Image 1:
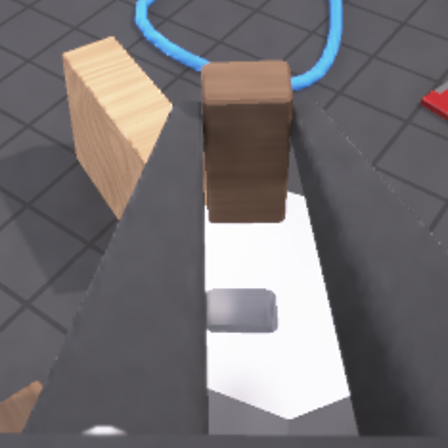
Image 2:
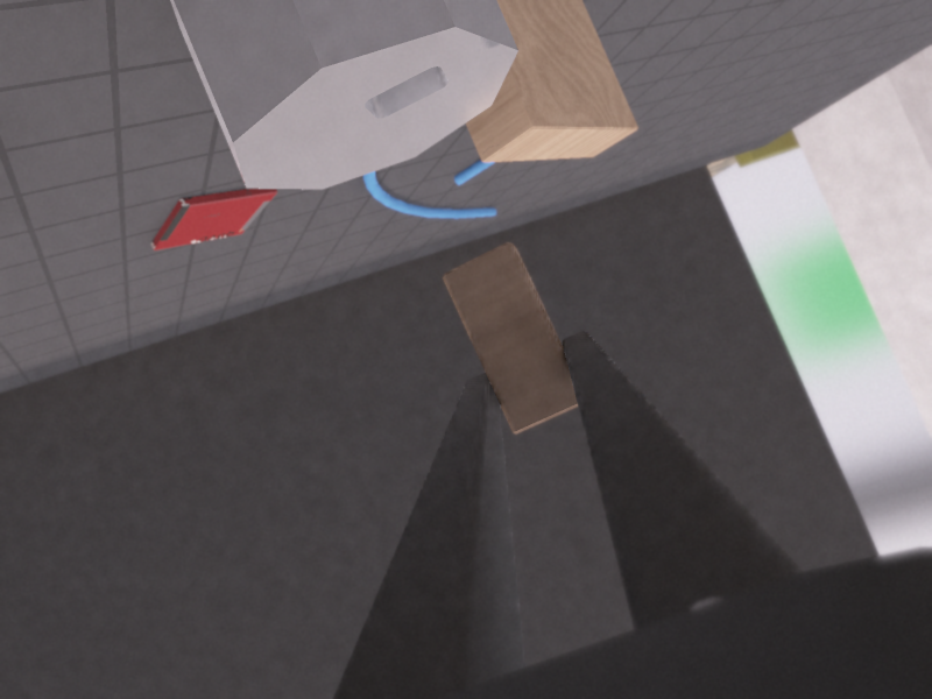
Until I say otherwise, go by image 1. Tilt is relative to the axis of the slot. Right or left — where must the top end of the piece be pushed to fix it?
It must be pushed to the right.

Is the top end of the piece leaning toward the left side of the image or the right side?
Left side

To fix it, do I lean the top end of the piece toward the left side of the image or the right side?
Right side

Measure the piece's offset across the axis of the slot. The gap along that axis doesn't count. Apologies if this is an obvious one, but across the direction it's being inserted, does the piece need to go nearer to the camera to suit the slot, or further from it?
further

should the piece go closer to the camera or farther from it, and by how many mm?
farther from the camera, 1.2 mm

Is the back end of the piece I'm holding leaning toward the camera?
Yes.

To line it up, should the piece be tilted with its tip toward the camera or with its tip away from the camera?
Tilt it 4° with its tip toward the camera.
